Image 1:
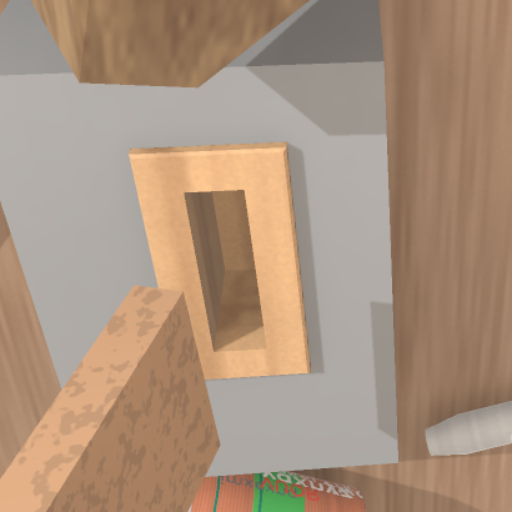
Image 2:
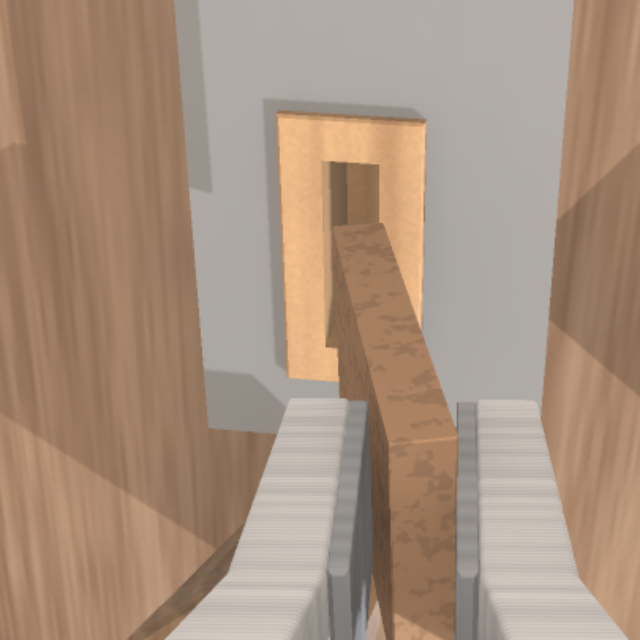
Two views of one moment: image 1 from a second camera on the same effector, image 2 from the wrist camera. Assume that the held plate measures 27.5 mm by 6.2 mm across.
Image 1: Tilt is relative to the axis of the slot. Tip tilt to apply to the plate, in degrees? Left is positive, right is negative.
+15.9°

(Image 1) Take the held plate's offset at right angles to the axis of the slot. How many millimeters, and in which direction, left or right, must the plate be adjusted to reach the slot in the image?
4 mm, right

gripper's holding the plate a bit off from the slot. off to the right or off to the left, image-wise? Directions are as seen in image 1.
to the left

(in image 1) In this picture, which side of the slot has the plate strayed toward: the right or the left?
It has strayed toward the left.

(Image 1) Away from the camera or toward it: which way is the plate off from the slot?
away

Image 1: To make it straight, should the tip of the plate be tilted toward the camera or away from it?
The tip should be tilted 5.4° away from the camera.

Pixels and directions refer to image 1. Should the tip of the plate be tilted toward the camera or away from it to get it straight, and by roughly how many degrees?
Away from the camera, 5.4°

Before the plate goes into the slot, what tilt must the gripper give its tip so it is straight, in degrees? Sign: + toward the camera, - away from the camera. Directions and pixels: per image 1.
-5.4°
